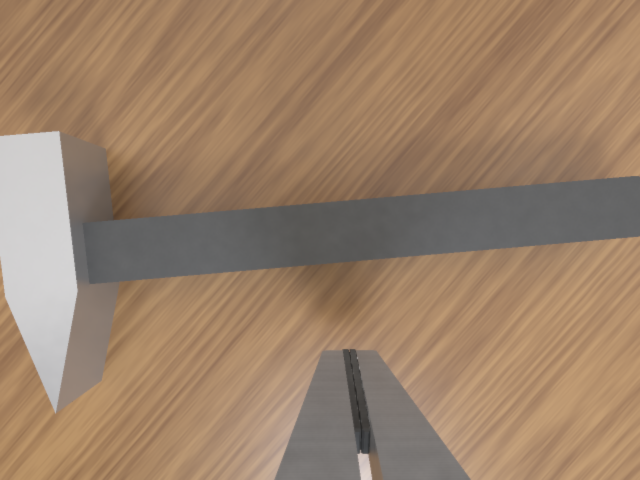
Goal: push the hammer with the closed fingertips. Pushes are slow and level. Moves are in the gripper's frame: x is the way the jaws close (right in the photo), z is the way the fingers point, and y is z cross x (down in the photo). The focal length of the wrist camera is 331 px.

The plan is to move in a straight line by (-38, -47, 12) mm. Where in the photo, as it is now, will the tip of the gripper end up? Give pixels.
(227, 204)

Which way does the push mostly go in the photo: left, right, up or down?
up

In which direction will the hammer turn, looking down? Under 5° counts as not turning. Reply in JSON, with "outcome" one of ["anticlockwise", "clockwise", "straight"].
{"outcome": "anticlockwise"}

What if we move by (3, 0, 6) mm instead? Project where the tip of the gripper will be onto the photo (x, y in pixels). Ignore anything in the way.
(355, 346)

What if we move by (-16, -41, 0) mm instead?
(297, 232)
